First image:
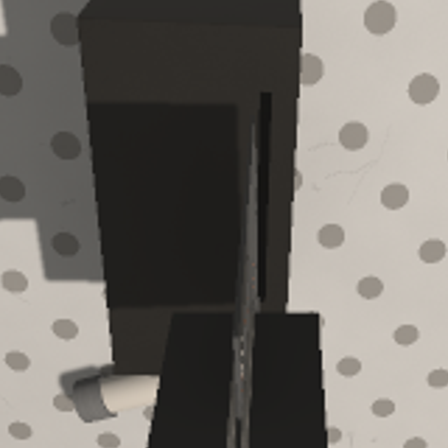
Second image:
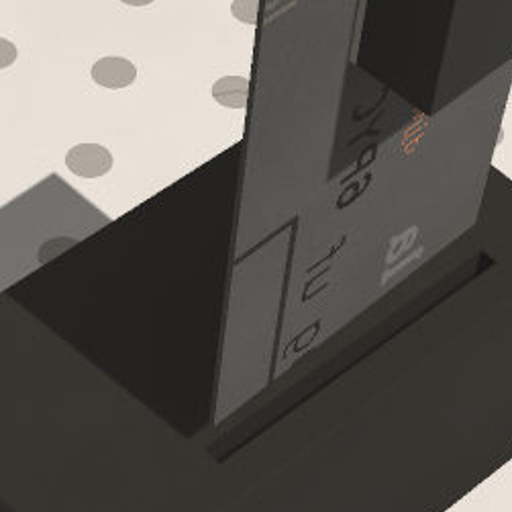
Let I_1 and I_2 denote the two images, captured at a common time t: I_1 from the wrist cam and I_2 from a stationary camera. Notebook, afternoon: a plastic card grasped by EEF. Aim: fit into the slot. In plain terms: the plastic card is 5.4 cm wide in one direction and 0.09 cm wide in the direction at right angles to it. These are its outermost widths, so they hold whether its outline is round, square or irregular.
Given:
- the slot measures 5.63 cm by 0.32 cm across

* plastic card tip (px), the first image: x=255, y=224
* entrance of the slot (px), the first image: x=262, y=205
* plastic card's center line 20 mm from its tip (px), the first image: x=252, y=266
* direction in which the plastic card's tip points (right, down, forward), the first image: [0.00, -0.60, 0.80]
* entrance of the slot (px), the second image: x=356, y=351
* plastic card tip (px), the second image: x=347, y=319
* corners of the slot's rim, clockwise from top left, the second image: x=203, y=448, x=481, y=249, x=497, y=262, x=219, y=463
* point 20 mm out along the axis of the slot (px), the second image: x=375, y=261
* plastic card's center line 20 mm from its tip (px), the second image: x=366, y=225
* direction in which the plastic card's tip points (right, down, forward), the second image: [-0.03, 0.63, 0.78]
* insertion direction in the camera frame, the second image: [-0.03, 0.63, 0.78]
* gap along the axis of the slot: 7.1 mm
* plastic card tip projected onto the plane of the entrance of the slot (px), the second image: x=341, y=350
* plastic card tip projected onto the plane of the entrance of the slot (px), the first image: x=255, y=211

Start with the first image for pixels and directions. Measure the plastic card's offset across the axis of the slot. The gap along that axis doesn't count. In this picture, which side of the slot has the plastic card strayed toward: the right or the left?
It has strayed toward the left.

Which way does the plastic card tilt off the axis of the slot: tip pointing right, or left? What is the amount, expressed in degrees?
0 degrees

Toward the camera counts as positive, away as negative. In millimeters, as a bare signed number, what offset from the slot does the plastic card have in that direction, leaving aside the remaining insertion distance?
-1.5

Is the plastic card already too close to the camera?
No

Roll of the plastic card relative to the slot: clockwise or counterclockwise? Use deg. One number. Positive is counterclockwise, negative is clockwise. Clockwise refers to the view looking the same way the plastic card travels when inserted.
2

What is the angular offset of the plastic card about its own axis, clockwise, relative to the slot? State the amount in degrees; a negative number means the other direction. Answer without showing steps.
-2
